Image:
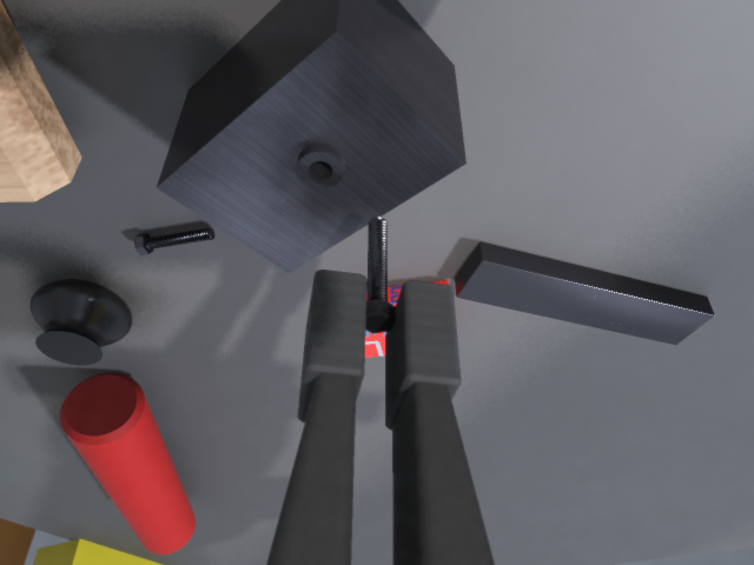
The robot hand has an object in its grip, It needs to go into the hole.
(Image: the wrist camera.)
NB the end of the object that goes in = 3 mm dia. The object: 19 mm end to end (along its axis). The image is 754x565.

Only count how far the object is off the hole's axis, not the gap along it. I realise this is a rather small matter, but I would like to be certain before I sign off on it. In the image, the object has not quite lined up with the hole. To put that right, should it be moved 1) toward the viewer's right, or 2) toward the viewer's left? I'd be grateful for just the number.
2

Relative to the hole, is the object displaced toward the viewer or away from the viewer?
Away from the viewer
